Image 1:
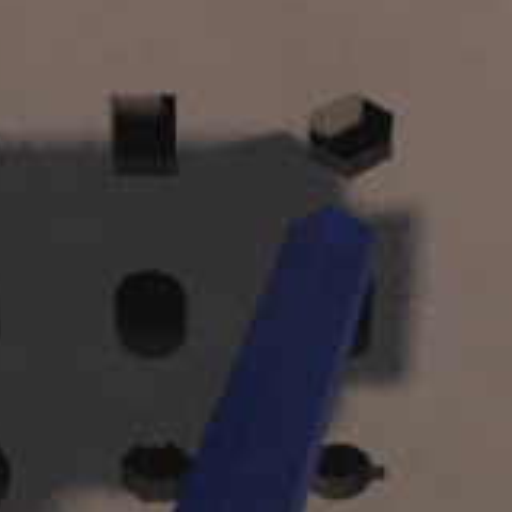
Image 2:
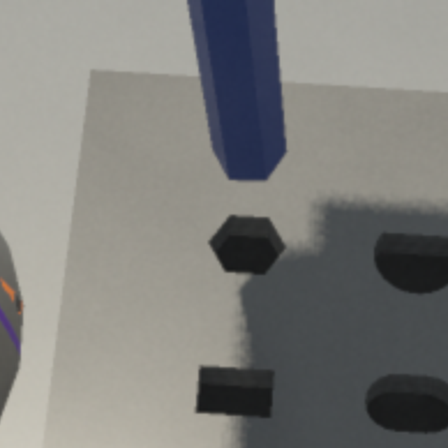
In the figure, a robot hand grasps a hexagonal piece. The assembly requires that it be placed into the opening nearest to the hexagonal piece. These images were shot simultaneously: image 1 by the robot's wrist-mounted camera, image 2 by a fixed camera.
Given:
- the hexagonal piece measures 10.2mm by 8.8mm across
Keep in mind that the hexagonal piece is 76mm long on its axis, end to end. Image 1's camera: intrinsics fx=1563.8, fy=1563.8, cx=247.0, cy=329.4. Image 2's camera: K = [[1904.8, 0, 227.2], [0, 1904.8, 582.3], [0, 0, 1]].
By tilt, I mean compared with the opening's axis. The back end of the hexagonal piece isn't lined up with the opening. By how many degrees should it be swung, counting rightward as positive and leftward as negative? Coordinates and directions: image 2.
+4°
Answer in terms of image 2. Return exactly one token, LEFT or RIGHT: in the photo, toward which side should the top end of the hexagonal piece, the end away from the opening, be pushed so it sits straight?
RIGHT
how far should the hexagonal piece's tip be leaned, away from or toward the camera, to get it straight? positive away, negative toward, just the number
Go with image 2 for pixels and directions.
-11°
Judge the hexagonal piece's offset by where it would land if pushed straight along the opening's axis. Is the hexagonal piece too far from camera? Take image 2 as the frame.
No
